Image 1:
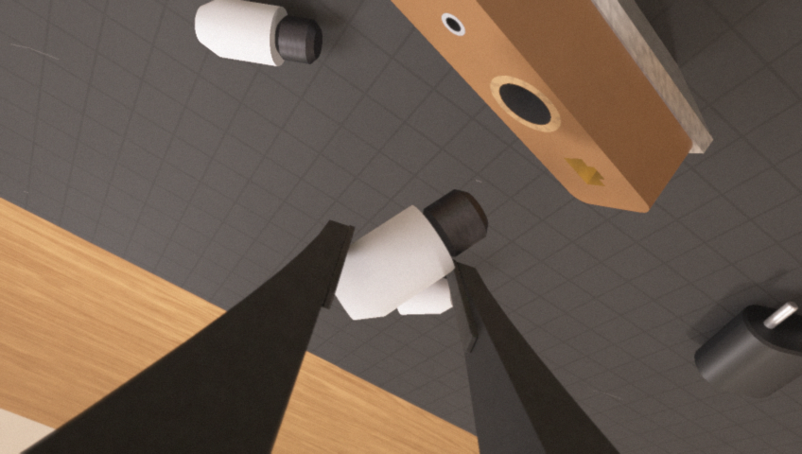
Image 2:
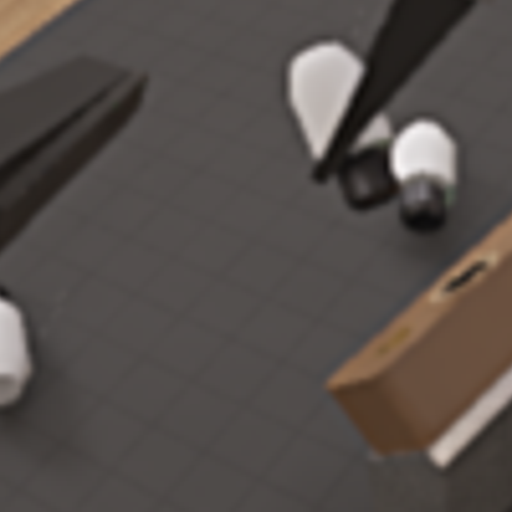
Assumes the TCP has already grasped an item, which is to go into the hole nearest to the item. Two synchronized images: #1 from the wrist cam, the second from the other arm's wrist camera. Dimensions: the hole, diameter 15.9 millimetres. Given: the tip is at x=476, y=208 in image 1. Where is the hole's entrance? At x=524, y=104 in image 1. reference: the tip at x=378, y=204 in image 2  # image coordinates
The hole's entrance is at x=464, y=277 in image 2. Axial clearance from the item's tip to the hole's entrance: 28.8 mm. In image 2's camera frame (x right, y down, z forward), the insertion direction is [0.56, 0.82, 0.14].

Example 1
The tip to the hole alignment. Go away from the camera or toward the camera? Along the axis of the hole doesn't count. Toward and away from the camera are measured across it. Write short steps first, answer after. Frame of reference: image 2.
Image 2: tip at x=378, y=204, hole at x=464, y=277
Image 1: tip at x=476, y=208, hole at x=524, y=104
Let g be the gap along the axis, d the offset away from image 2's camera, and s the offset to the right in image 2
s ≈ -7.2 mm
In image 2 it looks 27.7 mm out along the axis: 0.98 g + 0.2 d = 27.7
In image 1 it looks 6.1 mm across the axis (right is positive): -0.86 d - 0.52 s = 6.1
Solving: g = 28.8 mm, d = -2.7 mm
=> Away

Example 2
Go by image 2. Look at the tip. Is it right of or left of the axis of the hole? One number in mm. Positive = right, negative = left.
-7.2

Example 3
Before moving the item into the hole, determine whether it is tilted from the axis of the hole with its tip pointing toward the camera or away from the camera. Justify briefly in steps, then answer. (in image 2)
If it were straight, the item would be seen about 83° from end-on
It's seen about 99° from end-on
Its back end leans 99 - 83 = 16° away from the camera, so its tip points toward the camera
=> Toward
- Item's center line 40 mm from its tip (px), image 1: x=348, y=292
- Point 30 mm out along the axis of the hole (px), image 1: x=457, y=195
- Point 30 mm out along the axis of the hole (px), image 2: x=398, y=183
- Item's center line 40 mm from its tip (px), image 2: x=319, y=64
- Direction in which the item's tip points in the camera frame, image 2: [0.40, 0.90, -0.16]
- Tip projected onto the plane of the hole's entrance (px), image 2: x=442, y=295
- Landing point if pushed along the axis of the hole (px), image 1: x=538, y=124
